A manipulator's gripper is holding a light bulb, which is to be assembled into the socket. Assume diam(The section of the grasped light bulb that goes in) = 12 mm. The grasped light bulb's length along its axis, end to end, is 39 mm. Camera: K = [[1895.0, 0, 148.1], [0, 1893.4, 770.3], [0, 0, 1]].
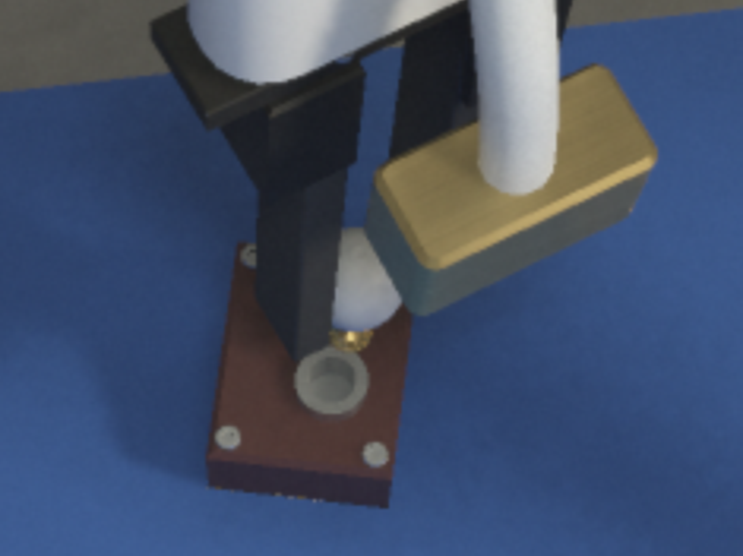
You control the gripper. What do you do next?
Tilt the light bulb's rear end 5° closer to the camera, pivoting on its leading end. Move the light bulb 4 mm left and 4 mm closer to the camera. Then slide it straight in.
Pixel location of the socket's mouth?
[331, 379]
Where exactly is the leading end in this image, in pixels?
[349, 333]
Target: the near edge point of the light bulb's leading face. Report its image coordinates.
[347, 353]
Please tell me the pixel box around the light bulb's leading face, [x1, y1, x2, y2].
[327, 313, 371, 353]
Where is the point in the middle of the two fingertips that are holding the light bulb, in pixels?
[353, 291]
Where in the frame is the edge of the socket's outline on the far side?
[333, 356]
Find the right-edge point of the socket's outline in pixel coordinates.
[356, 381]
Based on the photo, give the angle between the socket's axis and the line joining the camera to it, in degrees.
22°
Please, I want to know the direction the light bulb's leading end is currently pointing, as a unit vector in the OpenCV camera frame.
[0.04, 0.27, 0.96]
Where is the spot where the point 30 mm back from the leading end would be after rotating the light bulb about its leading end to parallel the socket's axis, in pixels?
[354, 282]
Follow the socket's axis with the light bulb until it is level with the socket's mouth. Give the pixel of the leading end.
[346, 365]
